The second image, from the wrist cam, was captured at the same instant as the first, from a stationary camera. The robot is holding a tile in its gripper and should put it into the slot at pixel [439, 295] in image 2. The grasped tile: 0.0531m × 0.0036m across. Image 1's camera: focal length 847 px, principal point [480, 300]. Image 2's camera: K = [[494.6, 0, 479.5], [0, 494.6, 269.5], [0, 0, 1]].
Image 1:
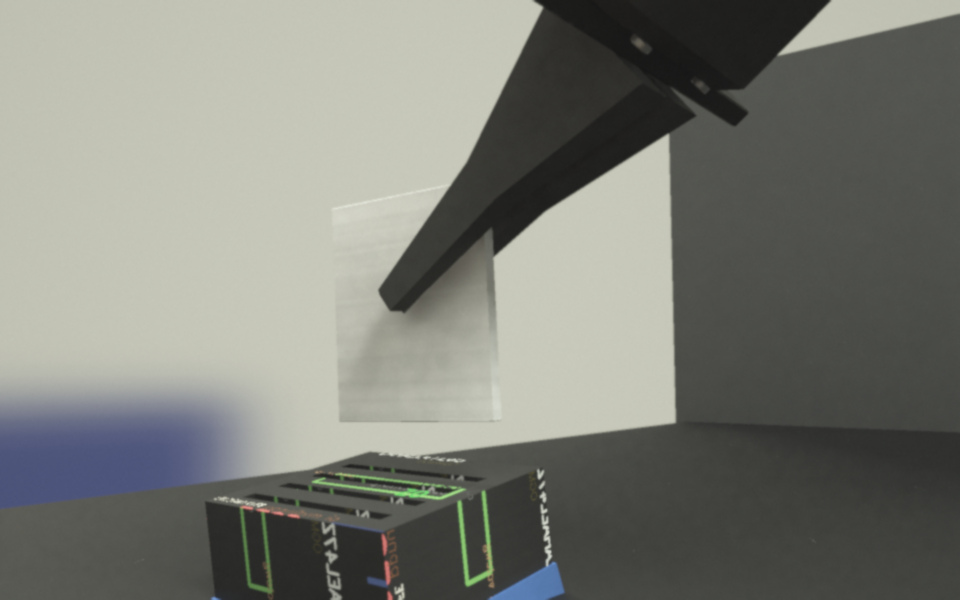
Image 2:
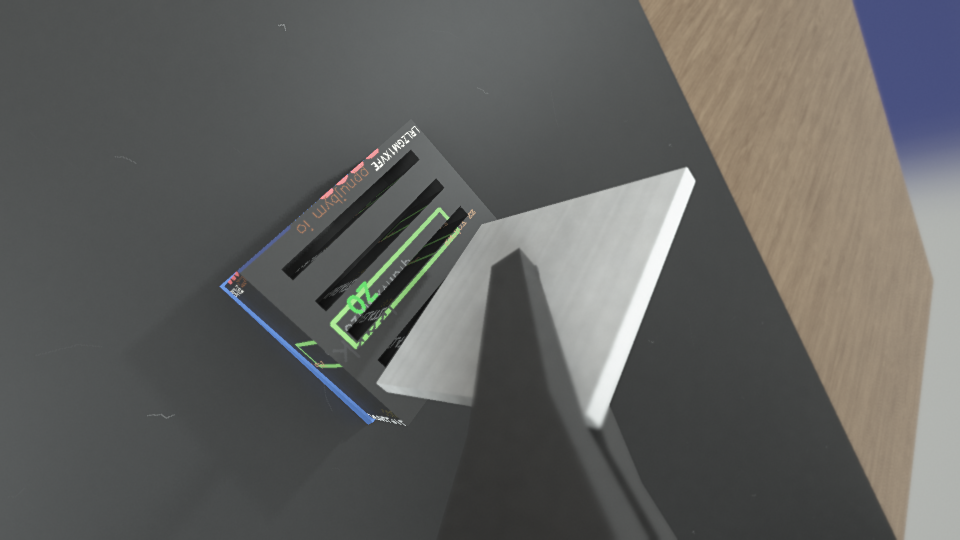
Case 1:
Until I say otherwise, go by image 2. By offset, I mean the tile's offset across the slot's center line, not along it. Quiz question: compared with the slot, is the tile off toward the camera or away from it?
Toward it
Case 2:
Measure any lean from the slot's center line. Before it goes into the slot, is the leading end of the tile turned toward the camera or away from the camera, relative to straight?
toward
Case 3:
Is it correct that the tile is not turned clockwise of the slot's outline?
Yes
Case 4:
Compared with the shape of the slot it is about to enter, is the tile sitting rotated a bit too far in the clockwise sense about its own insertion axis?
No
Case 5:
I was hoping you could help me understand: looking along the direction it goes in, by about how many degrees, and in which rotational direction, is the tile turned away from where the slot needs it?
5° counterclockwise
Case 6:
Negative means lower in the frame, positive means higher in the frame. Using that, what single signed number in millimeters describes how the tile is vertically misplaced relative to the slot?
-1.4 mm
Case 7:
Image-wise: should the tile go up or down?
Up
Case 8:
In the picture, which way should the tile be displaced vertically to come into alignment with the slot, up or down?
Up
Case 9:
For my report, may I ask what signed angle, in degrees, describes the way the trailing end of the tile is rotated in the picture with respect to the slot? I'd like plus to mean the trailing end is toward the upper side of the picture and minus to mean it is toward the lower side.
-4°
